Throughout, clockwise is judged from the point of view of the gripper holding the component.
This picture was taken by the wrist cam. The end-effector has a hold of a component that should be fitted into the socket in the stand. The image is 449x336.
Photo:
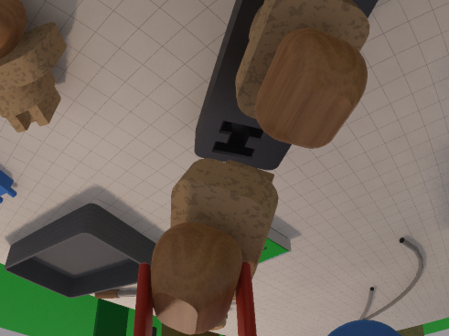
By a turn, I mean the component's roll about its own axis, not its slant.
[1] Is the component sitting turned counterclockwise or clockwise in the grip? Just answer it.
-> clockwise
